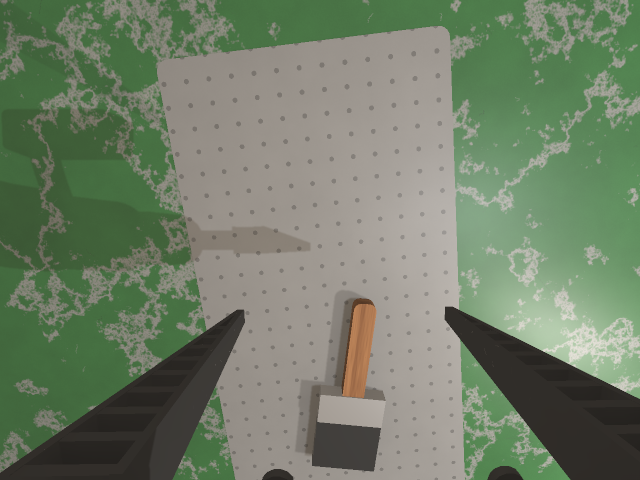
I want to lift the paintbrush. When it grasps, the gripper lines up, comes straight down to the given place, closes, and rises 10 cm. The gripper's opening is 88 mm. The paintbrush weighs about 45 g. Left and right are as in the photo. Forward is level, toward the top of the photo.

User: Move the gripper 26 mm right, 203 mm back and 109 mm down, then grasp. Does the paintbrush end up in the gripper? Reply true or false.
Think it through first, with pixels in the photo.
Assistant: Open fingertips: (312, 474) and (409, 473)
Their height above the table: 5 mm
Way in: clear.
Between the pads: nothing. They close 7 mm to the side of it.
Answer: false

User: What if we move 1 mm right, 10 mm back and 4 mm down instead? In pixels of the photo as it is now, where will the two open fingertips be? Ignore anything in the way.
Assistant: (249, 331) and (441, 329)

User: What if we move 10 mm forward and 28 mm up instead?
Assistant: (223, 324) and (479, 320)

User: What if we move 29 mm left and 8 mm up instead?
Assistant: (169, 324) and (382, 320)
